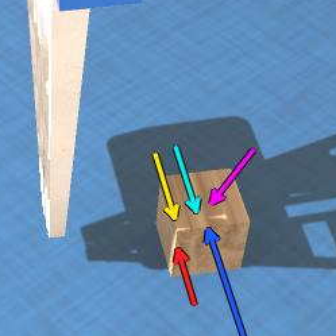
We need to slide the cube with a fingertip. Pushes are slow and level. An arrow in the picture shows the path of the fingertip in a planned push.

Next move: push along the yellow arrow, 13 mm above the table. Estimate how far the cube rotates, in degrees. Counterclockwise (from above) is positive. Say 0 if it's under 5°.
44

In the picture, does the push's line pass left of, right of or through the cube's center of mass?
Left of it

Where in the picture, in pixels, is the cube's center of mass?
[201, 222]

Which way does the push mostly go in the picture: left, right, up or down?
down
